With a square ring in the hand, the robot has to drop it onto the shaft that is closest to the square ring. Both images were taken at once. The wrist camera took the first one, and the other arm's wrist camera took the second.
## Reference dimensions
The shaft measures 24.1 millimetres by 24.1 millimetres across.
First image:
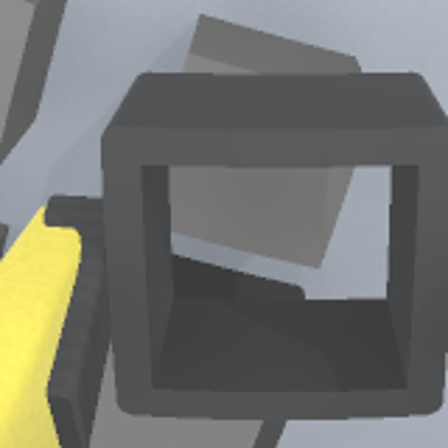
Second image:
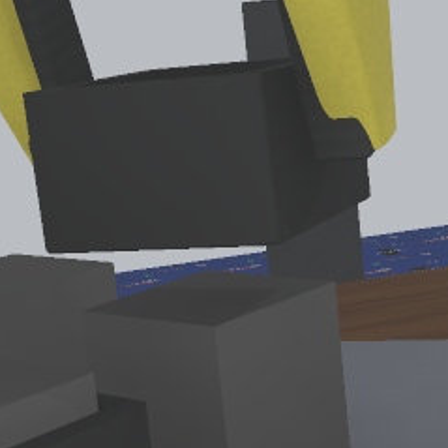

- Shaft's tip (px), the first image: x=255, y=166
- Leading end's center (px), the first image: x=280, y=206
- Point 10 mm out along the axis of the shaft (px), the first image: x=255, y=197
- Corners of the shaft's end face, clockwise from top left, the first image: x=187, y=52, x=376, y=104, x=319, y=269, x=138, y=222
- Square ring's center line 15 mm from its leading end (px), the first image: x=280, y=263
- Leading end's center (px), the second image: x=216, y=224
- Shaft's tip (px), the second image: x=209, y=295
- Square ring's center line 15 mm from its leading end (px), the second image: x=201, y=110
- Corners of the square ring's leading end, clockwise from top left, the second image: x=41, y=254, x=166, y=206, x=374, y=196, x=279, y=245
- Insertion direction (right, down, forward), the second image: [0.08, 0.98, 0.18]
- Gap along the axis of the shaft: 10.1 mm
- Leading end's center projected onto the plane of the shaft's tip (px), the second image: x=224, y=298
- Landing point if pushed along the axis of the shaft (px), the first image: x=277, y=175
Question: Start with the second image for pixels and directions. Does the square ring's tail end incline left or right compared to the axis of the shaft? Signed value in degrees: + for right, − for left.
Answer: -1
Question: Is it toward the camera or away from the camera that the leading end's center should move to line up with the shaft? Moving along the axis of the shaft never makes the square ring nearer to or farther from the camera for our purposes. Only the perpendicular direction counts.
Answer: Away
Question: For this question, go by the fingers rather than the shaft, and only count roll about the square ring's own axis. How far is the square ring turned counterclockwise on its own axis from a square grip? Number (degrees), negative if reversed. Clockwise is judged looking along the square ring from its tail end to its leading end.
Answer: 0
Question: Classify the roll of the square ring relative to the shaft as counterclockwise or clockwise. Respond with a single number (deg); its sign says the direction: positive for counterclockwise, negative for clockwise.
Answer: 16
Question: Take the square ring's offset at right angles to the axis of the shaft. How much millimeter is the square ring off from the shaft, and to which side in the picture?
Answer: 1.9 mm to the right
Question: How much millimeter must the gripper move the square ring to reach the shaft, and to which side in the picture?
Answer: 1.9 mm to the left
